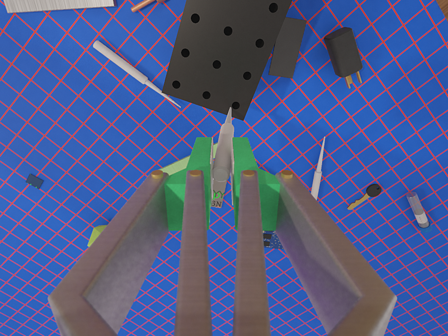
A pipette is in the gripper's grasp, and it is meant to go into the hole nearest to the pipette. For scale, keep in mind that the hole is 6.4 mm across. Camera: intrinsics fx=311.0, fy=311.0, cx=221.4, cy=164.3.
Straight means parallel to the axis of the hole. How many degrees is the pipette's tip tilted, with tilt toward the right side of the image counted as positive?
4°
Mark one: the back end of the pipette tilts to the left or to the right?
left
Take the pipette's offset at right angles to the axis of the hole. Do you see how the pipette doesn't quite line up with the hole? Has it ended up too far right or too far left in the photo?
It's ended up too far left.
